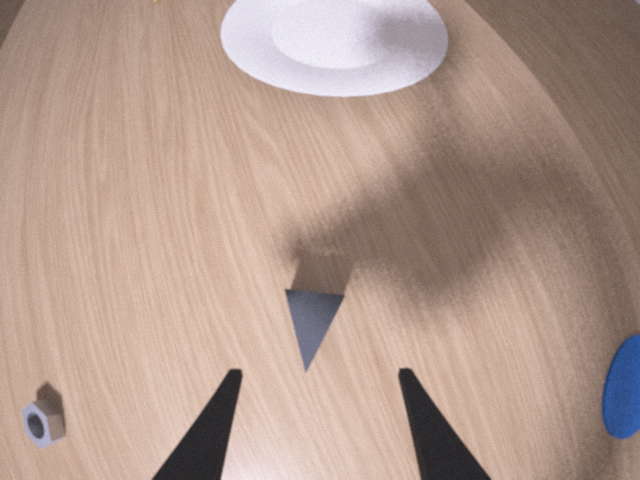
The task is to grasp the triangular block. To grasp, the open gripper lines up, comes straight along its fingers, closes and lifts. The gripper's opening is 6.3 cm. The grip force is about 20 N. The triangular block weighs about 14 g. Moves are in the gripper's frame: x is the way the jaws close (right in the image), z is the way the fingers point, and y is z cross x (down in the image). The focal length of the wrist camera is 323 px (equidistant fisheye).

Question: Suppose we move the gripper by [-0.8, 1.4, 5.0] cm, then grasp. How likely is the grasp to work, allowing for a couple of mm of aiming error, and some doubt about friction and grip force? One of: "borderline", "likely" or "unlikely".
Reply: likely

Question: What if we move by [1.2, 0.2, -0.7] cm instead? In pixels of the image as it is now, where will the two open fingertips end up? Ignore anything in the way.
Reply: [270, 390] and [430, 384]

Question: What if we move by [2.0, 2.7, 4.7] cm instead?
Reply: [299, 344] and [409, 341]

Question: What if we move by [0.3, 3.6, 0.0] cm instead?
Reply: [260, 421] and [392, 419]

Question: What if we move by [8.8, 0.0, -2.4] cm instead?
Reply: [473, 410] and [589, 380]

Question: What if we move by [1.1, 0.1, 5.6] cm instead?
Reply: [281, 297] and [396, 296]

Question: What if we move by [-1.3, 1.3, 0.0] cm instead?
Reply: [217, 389] and [363, 392]

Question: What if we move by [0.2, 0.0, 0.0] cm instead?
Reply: [248, 372] and [404, 371]

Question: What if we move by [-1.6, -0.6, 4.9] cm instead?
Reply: [229, 292] and [350, 293]
